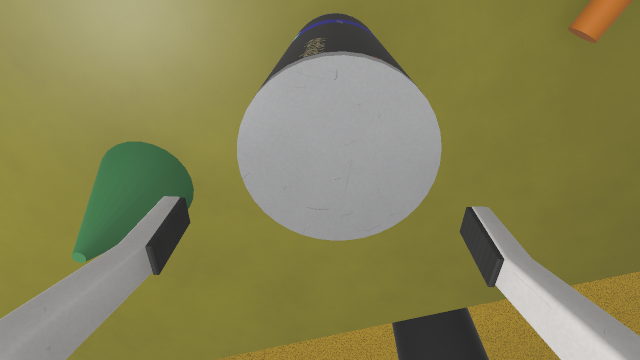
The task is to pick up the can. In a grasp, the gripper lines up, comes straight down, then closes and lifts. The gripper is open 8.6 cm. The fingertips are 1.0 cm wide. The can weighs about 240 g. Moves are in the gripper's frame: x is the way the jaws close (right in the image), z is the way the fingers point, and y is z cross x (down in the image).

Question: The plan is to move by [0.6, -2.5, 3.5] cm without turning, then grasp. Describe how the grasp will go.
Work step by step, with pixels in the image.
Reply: Open fingertips: [228, 99] and [463, 105]
Their height above the table: 9.1 cm
Way in: clear.
The fingers overlap it by 4.3 cm from their tips.
Width at the pads: 5.3 cm
Once gripped, the pads press on it head-on.
Weight: about 240 g
Center of mass: [335, 92], 0.3 cm horizontally from the middle of where it's gripped
The pads can hold that.
Answer: It's held firmly, and lifts cleanly.

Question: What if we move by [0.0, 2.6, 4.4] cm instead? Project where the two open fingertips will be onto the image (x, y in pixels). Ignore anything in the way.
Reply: [232, 202] and [418, 208]

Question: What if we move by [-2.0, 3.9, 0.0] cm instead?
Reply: [153, 293] and [385, 302]

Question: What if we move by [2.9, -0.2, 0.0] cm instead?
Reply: [279, 208] and [557, 218]

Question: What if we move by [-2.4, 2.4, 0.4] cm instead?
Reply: [136, 256] and [374, 264]
